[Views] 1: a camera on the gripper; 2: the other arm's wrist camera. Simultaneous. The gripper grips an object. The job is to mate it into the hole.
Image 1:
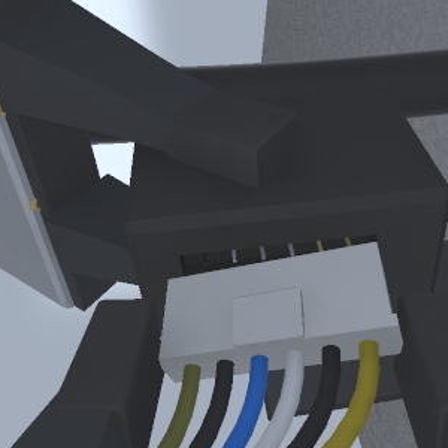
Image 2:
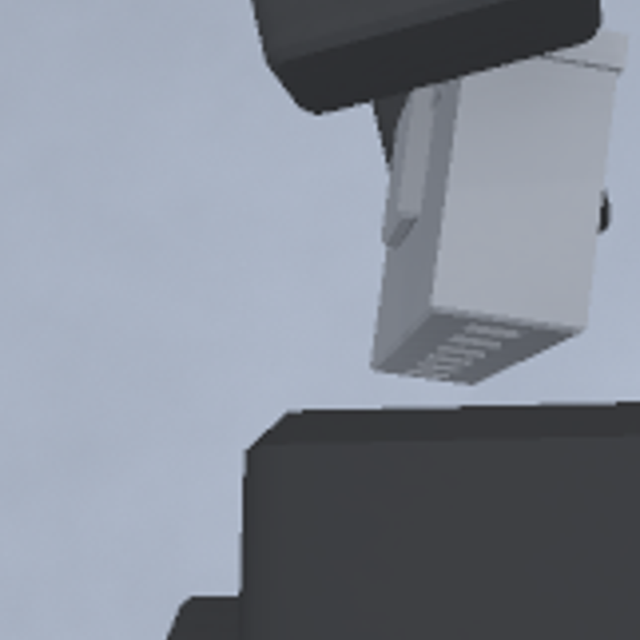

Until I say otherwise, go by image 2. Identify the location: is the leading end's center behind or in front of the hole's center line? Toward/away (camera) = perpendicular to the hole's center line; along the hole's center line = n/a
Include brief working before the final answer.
Image 2: leading end at (457, 355), hole at (547, 488)
Image 1: leading end at (273, 273), hole at (279, 261)
Let g be the gap along the axis, d the offset away from image 2's camera, and s the offset to the right in image 2
s ≈ -5.8 mm
In image 2 it looks 8.8 mm out along the axis: 0.99 g - 0.14 d = 8.8
In image 1 it looks -1.4 mm across the axis (right is positive): 1.0 d - 0.04 s = -1.4
Solving: g = 8.7 mm, d = -1.6 mm
Answer: In front

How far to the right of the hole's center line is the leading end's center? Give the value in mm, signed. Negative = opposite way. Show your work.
Leading end at (457, 355), hole at (547, 488)
Gap along the axis ≈ 8.6 mm
Pushed straight in, it lands at (457, 485)
Its miss has a component of 89.6 px to the left
Scale that way ≈ 15.39 px/mm
Offset = 89.6 / 15.39 = 5.8 mm
Answer: -5.8

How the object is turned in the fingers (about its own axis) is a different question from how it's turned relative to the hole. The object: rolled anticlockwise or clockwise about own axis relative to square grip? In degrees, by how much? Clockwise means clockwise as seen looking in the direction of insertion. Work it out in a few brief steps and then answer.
Across its leading end, its midline runs from (393, 346) to (520, 365)
Square in the fingers, that would run from (394, 348) to (521, 363)
So it's rolled about 14° anticlockwise
Answer: Anticlockwise, 14°

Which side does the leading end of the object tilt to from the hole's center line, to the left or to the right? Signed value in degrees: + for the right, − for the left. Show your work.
Leading end at (457, 355)
10 mm back along its center line: (477, 208)
If it were straight, that would be at (457, 212)
The difference has a component of 20.5 px to the right
At about 14.86 px/mm, that's 20.5 / 14.86 = 1.4 mm
Its tail end leans asin(1.4 / 10) = 8° that way, so its leading end points to the left
Answer: -8

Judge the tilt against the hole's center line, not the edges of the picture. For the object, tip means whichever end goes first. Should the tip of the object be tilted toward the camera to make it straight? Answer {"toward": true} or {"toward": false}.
{"toward": true}

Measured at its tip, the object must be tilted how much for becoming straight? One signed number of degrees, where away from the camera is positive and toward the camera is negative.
-7°

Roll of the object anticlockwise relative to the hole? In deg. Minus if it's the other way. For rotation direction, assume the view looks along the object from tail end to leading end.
14
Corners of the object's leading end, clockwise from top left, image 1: (168, 278), (376, 240), (383, 268), (185, 302)
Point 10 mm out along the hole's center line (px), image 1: (286, 298)
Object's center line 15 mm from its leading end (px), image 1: (276, 347)
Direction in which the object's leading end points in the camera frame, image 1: [0.03, -0.71, 0.70]
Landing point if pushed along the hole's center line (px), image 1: (267, 242)

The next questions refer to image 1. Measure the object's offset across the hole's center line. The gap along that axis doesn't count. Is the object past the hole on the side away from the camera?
No

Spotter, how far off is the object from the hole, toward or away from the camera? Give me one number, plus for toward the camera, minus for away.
+5.9 mm

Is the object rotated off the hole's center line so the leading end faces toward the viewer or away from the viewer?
Toward

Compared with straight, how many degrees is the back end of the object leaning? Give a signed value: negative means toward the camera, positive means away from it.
+8°
